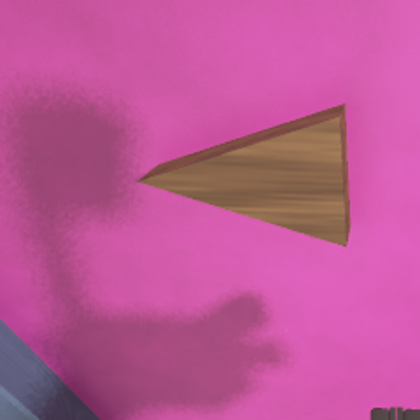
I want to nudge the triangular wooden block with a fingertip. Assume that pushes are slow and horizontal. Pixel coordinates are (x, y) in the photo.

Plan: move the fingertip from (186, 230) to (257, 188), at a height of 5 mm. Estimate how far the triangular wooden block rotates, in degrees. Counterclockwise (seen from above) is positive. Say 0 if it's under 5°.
-19
